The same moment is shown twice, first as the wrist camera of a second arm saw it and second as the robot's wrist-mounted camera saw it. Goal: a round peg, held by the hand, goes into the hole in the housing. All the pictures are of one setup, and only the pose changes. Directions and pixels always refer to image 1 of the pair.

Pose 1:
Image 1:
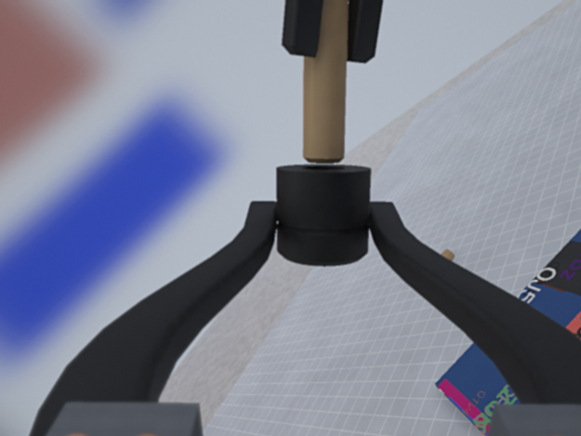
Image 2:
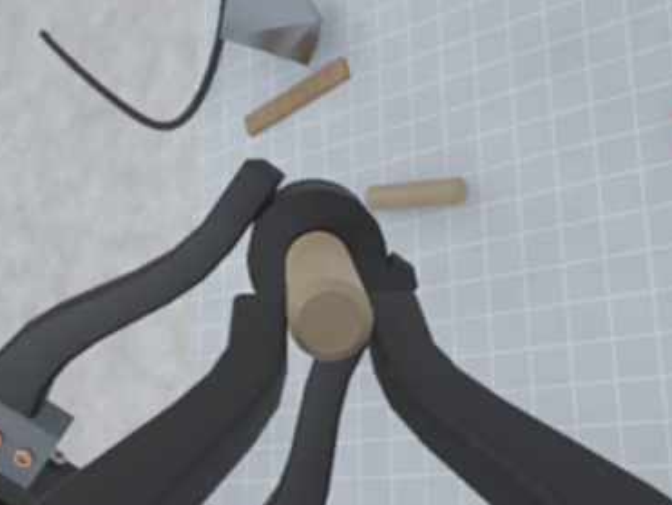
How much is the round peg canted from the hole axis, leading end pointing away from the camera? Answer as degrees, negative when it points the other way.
0
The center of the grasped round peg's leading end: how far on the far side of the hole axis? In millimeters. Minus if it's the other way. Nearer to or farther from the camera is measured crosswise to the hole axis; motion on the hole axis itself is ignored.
0
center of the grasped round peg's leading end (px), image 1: (323, 162)
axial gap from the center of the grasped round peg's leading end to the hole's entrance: 1 mm

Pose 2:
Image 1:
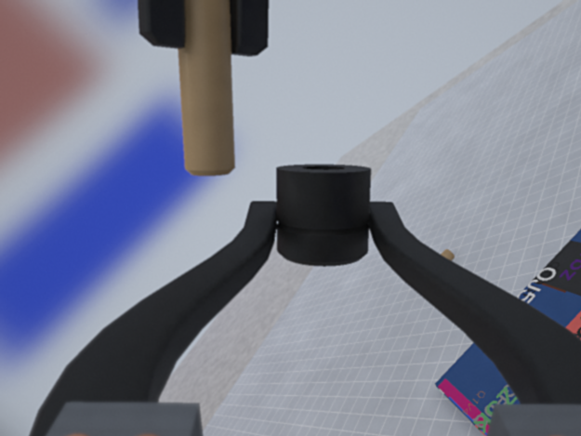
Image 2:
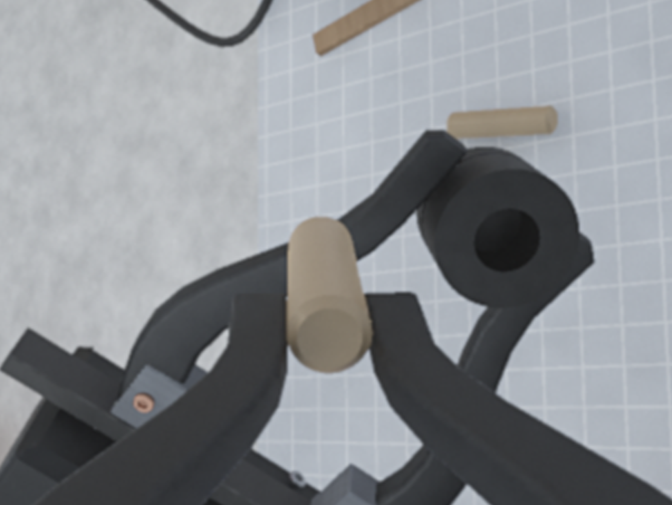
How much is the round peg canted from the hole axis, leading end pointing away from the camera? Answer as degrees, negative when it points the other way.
0
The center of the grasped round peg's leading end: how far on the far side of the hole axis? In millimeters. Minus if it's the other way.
-18
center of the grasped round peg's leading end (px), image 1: (210, 174)
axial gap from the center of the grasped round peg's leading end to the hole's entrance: 0 mm
